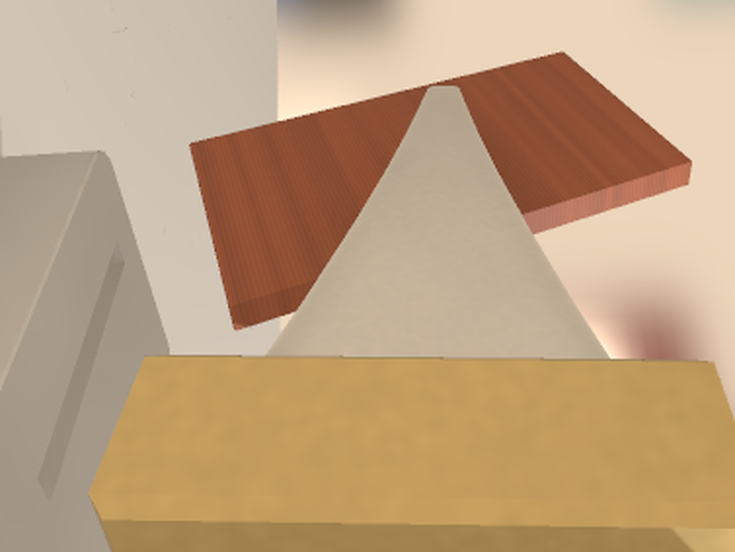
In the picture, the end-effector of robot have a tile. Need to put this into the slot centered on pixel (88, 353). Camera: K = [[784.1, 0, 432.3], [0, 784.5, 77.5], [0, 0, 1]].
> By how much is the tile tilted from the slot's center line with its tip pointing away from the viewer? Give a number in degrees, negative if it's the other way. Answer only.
-11
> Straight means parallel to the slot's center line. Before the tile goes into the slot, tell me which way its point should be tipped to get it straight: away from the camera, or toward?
Away
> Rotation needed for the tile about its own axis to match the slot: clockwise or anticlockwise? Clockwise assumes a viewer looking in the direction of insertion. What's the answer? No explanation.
Anticlockwise
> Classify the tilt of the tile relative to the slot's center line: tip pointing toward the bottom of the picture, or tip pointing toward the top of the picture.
Down
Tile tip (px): [208, 225]
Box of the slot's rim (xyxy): [37, 239, 125, 503]
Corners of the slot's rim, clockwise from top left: [117, 239], [125, 262], [50, 503], [37, 479]
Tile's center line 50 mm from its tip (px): [533, 134]
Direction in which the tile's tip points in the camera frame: [-0.93, 0.23, -0.31]
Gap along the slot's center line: 16.2 mm
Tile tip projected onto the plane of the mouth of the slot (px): [86, 234]
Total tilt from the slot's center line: 17°
